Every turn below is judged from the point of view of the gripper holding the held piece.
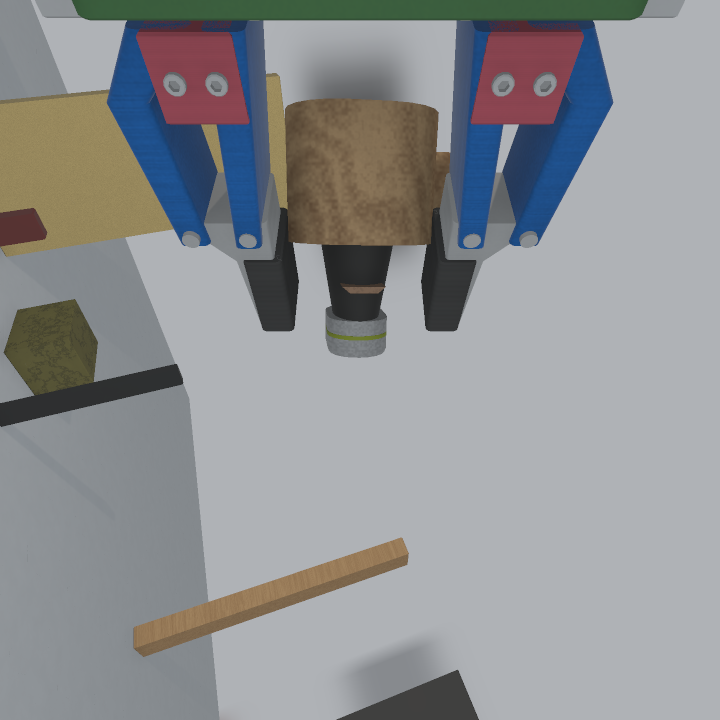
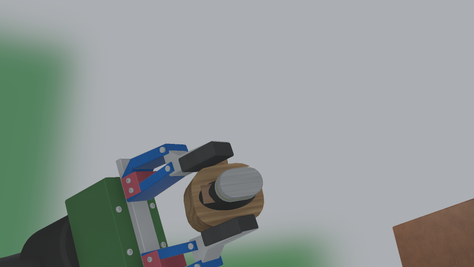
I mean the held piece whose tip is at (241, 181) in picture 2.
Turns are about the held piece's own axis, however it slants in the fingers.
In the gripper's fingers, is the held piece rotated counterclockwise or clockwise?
counterclockwise
